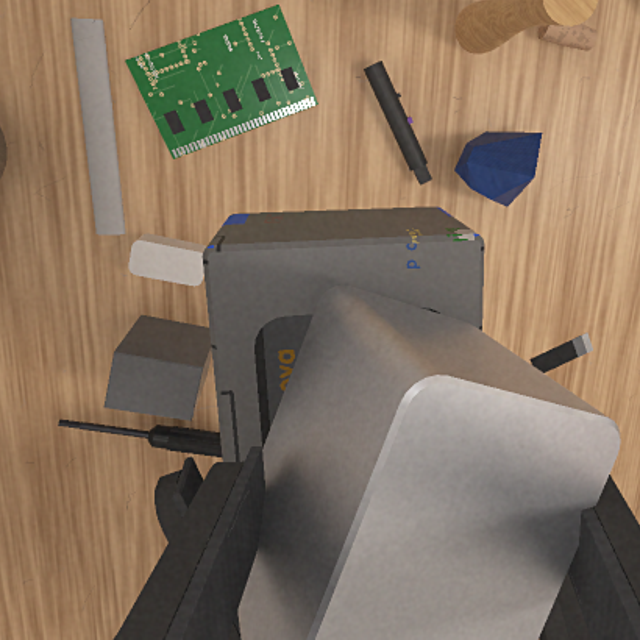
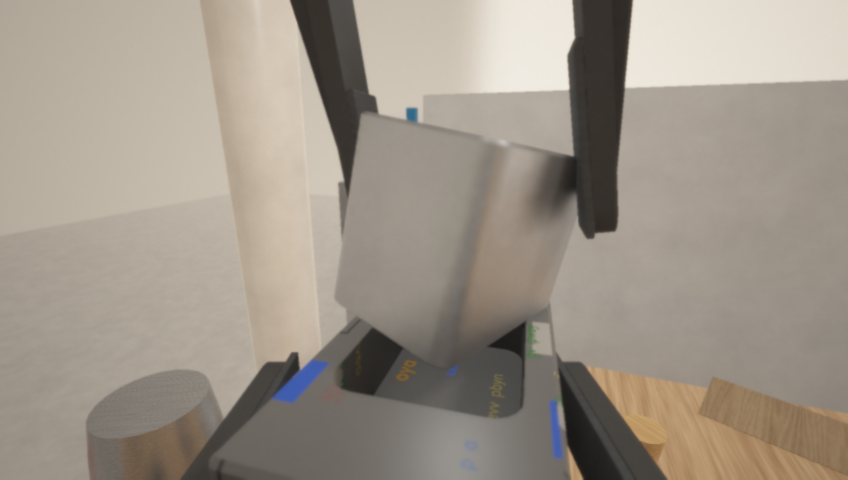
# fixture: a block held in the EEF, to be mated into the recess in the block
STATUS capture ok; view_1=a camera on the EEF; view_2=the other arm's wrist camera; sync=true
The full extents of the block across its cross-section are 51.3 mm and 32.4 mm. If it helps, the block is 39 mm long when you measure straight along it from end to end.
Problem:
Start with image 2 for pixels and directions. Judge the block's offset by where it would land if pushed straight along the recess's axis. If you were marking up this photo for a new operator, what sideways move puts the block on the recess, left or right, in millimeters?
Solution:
Left, 0.7 mm
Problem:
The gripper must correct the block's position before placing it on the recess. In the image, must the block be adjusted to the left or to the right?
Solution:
To the left
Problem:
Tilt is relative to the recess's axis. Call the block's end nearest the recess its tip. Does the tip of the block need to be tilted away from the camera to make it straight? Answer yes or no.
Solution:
no
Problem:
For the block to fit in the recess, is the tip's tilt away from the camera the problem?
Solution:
Yes
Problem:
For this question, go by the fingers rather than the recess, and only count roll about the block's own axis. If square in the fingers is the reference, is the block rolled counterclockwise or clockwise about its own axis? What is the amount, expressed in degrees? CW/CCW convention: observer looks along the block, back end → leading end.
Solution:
clockwise, 23.3°
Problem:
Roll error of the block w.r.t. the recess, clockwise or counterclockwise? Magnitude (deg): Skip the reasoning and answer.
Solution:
clockwise, 23.5°
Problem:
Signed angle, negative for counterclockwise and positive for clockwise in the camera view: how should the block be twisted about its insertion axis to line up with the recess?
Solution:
-23.5°
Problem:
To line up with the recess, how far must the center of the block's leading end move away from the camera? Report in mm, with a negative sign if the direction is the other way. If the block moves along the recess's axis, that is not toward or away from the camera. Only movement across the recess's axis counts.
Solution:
-5.2
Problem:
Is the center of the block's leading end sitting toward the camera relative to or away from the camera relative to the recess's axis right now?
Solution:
away
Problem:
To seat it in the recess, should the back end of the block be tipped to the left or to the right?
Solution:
left
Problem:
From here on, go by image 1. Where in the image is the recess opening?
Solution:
[358, 447]
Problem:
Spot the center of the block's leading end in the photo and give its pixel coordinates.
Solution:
[359, 436]
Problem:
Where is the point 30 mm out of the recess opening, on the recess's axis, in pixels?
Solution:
[377, 563]
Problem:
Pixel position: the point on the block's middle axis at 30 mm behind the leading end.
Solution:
[424, 545]
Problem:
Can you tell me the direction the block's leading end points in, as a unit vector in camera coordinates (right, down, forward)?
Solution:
[-0.37, -0.22, 0.90]
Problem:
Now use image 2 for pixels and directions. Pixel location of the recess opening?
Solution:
[448, 329]
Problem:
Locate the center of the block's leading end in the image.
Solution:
[451, 301]
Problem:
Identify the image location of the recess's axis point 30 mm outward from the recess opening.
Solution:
[451, 203]
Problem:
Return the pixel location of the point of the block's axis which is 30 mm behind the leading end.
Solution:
[482, 181]
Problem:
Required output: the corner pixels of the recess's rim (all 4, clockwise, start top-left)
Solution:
[410, 282], [527, 295], [523, 424], [320, 386]
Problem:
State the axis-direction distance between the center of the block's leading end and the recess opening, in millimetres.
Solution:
4.9 mm
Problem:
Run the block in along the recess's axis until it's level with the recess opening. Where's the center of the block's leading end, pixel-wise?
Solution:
[451, 320]
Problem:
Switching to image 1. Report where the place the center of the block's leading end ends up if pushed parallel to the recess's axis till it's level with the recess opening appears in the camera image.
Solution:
[356, 422]
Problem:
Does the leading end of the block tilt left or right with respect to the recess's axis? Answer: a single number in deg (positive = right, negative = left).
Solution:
-11.6
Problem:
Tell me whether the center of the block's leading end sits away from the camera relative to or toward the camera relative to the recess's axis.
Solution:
toward
